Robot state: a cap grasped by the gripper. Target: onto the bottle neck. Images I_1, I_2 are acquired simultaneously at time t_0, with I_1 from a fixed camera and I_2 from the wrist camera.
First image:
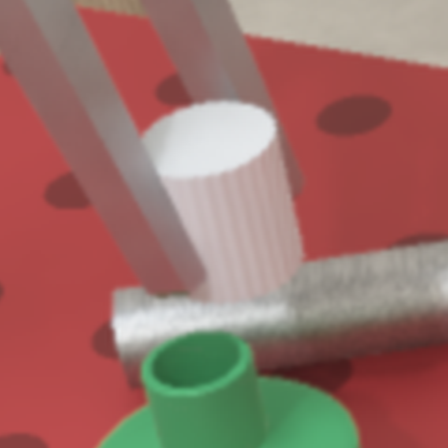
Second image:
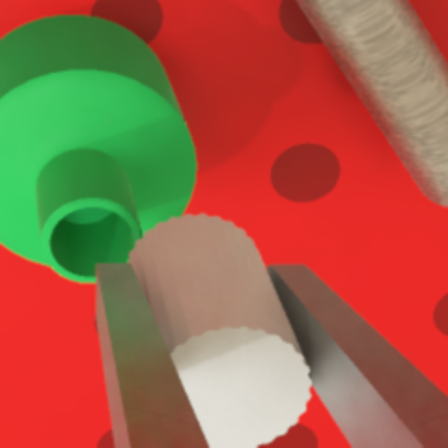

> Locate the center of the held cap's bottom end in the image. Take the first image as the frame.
(235, 265)
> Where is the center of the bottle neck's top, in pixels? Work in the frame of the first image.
(195, 361)
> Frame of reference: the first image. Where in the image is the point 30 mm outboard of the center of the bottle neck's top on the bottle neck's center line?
(159, 218)
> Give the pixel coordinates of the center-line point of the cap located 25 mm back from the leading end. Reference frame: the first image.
(207, 144)
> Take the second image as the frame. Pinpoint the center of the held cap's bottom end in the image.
(192, 270)
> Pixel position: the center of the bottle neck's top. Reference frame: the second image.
(91, 242)
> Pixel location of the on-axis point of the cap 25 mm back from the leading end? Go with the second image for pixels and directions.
(229, 384)
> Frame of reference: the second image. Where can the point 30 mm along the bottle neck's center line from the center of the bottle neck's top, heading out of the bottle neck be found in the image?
(113, 369)
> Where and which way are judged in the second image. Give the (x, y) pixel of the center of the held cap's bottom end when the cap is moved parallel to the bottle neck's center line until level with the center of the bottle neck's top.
(182, 237)
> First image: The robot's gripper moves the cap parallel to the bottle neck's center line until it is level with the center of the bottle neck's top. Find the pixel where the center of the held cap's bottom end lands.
(245, 306)
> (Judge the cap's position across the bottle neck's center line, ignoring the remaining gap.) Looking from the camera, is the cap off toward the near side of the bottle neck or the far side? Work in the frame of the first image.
Far side
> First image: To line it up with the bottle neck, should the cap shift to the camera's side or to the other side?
the camera's side
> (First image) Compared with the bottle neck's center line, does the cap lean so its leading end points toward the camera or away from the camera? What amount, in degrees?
0°
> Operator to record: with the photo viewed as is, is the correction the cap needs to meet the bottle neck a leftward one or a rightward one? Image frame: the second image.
Leftward
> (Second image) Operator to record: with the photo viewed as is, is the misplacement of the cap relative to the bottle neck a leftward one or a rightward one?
Rightward
